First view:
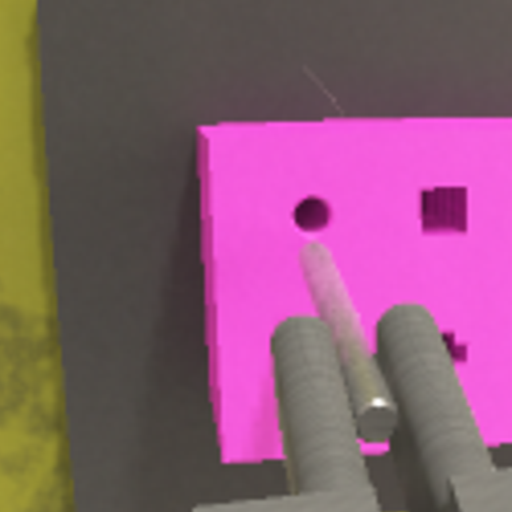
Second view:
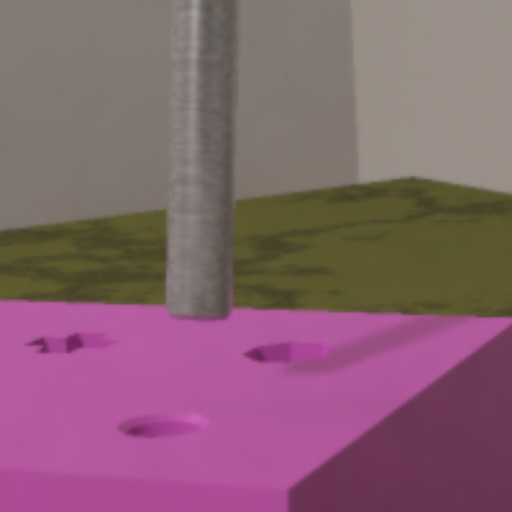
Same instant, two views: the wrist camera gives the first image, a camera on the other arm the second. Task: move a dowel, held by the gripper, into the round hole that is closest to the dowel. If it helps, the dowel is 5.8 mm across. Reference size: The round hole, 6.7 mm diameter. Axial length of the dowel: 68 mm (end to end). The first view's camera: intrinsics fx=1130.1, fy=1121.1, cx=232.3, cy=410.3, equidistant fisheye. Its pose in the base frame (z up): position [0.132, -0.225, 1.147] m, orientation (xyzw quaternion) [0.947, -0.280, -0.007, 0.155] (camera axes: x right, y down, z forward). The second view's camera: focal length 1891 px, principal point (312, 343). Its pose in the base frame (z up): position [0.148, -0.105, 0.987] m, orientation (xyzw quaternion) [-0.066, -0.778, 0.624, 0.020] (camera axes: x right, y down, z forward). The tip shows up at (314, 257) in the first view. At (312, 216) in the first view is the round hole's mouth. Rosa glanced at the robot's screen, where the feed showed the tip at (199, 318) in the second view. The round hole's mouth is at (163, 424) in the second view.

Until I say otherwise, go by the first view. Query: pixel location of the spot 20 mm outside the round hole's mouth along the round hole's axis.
(329, 231)
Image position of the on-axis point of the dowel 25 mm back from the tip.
(332, 304)
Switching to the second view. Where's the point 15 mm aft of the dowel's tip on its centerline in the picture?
(203, 146)
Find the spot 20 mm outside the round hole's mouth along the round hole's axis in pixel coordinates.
(146, 194)
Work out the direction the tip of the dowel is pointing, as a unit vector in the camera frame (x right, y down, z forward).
[-0.03, 0.99, 0.11]
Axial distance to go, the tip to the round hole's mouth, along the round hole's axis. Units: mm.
8.1 mm
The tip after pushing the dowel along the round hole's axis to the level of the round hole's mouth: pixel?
(205, 407)
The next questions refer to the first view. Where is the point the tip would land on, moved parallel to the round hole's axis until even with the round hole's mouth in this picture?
(307, 249)
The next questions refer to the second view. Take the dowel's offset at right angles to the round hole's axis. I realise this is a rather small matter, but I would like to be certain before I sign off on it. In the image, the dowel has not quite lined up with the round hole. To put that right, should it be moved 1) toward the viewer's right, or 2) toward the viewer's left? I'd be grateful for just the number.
2
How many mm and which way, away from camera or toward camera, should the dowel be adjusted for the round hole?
5.0 mm toward the camera.
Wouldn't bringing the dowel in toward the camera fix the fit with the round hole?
Yes
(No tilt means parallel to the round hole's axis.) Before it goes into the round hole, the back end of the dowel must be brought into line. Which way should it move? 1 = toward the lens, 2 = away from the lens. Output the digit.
1
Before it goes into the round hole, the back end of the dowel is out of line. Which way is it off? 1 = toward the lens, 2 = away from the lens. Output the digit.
2
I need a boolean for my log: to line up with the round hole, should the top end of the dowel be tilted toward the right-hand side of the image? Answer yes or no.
no
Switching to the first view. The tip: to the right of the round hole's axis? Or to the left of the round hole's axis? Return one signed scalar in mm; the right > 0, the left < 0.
-0.8
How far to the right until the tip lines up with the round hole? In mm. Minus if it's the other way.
0.8
